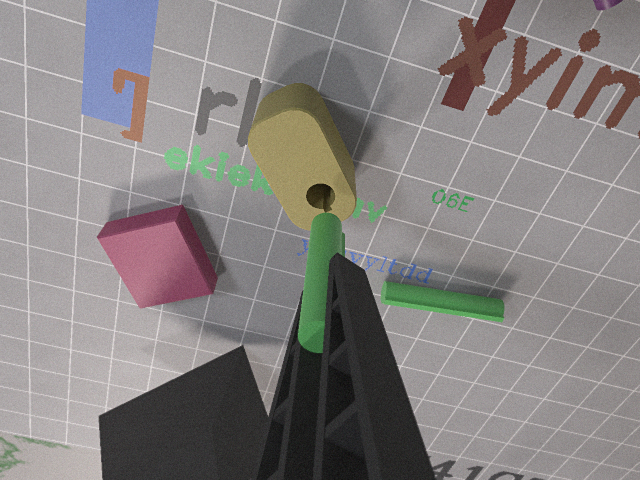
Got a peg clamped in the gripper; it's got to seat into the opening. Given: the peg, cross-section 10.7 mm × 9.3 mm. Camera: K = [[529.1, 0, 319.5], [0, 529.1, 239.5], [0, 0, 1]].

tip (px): [326, 226]
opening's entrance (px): [320, 196]
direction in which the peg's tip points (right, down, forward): [0.04, -0.51, 0.86]
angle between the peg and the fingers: 0 deg
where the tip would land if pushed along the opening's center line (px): [327, 200]
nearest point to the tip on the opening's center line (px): [319, 221]
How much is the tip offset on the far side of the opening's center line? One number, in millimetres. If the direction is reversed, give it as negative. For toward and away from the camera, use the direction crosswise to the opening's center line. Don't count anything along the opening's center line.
1.5
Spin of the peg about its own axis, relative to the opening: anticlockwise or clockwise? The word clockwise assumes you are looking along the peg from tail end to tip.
anticlockwise
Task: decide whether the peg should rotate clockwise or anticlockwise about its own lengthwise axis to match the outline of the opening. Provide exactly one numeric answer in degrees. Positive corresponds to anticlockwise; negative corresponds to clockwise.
-29
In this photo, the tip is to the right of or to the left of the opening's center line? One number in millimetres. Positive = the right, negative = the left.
2.1
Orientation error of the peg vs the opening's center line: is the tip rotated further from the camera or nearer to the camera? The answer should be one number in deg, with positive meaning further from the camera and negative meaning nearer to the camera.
3
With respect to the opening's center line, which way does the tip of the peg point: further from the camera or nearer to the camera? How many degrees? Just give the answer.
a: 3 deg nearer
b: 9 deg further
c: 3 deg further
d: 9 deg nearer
c
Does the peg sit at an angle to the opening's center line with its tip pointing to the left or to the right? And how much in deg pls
1 deg right
